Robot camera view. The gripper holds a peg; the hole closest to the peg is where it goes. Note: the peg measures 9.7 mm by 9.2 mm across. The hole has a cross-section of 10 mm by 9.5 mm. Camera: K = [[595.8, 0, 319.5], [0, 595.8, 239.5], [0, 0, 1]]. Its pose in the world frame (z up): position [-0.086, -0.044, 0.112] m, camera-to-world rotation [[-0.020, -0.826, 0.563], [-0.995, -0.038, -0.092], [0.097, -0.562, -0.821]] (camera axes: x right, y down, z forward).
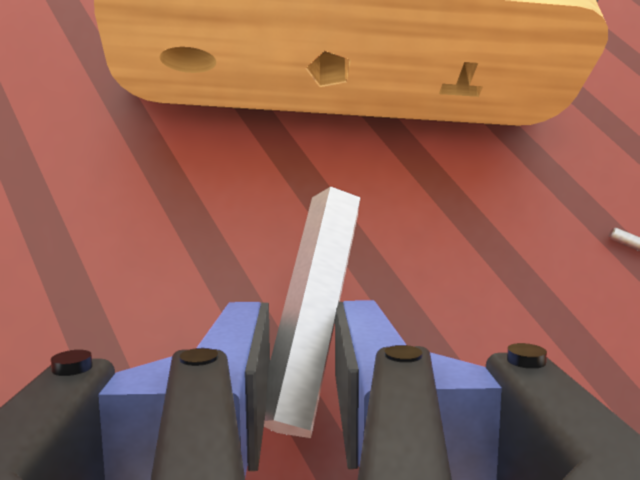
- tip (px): (337, 202)
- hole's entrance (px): (329, 69)
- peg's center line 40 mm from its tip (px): (290, 407)
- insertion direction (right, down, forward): [-0.01, -0.83, 0.56]
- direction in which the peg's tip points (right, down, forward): [0.21, -0.86, 0.47]
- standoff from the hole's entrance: 39 mm
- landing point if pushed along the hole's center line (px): (332, 68)
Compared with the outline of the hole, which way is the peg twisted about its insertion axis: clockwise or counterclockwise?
It's twisted counterclockwise.
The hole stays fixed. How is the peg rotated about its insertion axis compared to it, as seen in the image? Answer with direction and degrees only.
counterclockwise 5 degrees
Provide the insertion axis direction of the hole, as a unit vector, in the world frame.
[1.00, -0.01, 0.00]
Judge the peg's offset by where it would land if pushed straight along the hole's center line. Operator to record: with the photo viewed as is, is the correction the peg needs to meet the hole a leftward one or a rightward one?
Leftward
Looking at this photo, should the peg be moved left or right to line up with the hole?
It should be moved left.
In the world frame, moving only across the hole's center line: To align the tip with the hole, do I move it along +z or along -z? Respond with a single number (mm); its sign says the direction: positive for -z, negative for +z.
0
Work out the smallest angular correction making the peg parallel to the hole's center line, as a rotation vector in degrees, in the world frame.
[0, 7, 12]
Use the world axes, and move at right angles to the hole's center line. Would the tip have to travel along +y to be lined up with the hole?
yes
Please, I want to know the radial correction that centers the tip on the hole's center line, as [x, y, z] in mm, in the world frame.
[0.0, 0.8, -0.4]
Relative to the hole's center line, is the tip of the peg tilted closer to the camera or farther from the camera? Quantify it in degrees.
closer, 5 degrees
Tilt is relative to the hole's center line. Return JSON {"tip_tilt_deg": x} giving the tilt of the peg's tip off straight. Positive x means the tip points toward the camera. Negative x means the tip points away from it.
{"tip_tilt_deg": 5}
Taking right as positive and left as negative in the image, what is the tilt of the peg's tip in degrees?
13°
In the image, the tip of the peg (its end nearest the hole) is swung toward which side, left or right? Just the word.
right
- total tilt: 14 degrees
